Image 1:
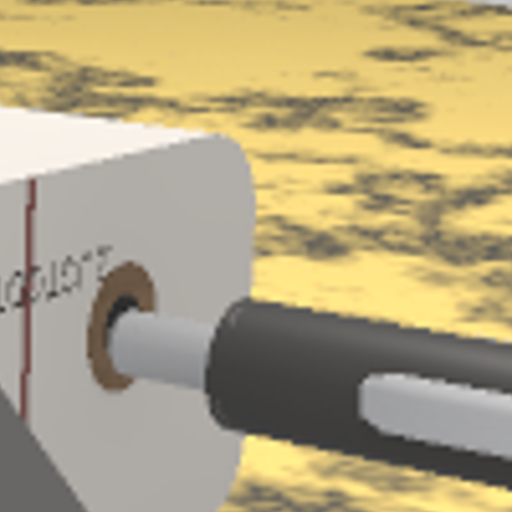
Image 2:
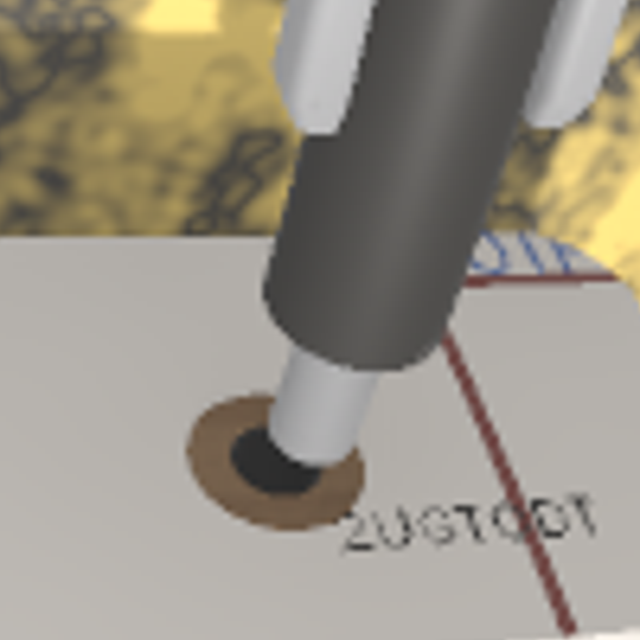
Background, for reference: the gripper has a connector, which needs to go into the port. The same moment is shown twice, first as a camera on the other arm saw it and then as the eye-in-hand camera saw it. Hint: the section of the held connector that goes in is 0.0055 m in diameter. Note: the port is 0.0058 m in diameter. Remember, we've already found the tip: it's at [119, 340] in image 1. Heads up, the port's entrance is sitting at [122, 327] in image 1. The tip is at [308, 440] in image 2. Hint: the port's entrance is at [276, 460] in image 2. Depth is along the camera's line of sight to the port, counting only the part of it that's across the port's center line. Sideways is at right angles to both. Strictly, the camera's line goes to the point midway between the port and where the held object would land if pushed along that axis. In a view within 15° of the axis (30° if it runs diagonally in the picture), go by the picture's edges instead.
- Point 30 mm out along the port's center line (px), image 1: [468, 392]
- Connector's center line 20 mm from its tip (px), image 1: [344, 384]
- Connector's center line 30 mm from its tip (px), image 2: [441, 18]
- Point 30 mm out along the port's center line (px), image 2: [403, 40]
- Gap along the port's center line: 1.0 mm
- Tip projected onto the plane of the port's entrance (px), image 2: [304, 451]
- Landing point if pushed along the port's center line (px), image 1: [109, 338]
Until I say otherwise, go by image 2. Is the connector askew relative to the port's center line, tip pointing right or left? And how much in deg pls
0°
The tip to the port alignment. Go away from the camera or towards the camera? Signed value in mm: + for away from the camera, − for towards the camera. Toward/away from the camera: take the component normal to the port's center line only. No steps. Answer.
-1.5
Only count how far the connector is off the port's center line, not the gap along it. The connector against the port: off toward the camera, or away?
away
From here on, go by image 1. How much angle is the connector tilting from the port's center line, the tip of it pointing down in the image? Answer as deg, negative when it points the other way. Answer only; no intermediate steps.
0
